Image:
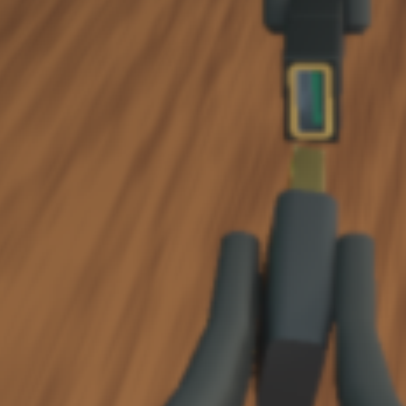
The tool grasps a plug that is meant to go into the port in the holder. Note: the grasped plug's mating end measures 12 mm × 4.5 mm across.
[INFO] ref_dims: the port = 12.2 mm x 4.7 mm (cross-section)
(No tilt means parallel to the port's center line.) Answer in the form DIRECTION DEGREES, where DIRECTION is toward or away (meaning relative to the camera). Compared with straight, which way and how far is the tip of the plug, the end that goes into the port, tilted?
toward 3.5
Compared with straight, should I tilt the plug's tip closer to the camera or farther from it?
Farther from the camera.
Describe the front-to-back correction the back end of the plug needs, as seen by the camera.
Leaning toward the camera
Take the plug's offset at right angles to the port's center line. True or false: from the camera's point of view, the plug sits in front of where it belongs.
True
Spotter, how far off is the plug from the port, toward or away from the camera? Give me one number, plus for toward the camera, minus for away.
+1.4 mm
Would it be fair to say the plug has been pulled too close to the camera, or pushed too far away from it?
pulled
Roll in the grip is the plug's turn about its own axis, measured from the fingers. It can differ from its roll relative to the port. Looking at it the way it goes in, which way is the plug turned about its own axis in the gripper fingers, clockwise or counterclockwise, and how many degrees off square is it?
10.4° clockwise
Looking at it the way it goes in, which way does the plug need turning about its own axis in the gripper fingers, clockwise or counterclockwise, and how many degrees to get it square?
10.4° counterclockwise
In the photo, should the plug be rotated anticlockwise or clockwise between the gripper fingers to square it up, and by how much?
It should be rotated 10.4° anticlockwise between the fingers.
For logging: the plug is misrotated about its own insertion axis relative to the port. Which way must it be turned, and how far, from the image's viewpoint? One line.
counterclockwise 10.5 degrees
